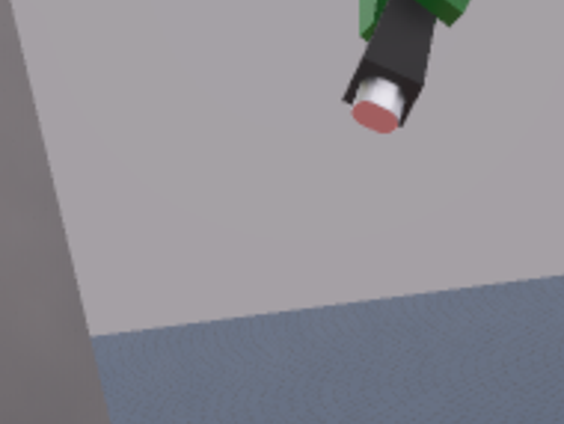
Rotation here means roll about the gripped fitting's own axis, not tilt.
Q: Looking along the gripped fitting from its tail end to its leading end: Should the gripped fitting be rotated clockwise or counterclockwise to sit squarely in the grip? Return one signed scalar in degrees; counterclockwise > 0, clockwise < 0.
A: 16.3

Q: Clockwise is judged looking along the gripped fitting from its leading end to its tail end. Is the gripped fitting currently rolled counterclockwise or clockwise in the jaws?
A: Counterclockwise

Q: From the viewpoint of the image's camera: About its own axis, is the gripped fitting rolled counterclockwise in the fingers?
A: Yes

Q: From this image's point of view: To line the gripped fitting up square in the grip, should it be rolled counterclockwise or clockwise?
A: Clockwise
